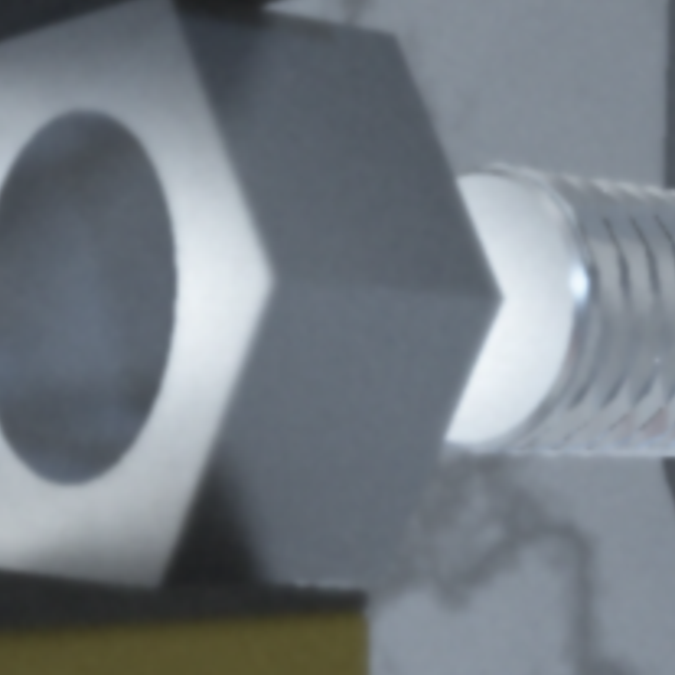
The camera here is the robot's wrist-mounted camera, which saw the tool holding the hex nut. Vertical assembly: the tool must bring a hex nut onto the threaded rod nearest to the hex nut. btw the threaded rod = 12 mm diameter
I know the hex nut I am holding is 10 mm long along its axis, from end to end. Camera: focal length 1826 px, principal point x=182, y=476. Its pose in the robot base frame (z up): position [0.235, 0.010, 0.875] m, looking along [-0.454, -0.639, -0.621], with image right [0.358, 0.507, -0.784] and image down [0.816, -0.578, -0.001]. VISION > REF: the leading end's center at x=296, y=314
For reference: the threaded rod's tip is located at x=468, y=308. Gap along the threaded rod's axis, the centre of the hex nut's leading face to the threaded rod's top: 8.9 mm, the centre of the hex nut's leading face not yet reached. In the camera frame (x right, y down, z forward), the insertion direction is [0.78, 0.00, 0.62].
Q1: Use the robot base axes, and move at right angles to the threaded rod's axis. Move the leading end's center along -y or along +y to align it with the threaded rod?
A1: +y
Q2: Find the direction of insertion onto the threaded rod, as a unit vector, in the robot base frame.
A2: [0.00, 0.00, -1.00]
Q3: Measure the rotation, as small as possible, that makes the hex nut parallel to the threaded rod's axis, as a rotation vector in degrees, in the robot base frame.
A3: [-2, 1, 0]
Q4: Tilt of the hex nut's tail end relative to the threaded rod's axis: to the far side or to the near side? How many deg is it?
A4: 2 deg to the far side
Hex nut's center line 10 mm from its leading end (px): x=73, y=299
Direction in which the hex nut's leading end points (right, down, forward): [0.81, 0.00, 0.59]
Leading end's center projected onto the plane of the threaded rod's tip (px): x=458, y=326
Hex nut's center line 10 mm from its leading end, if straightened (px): x=80, y=298
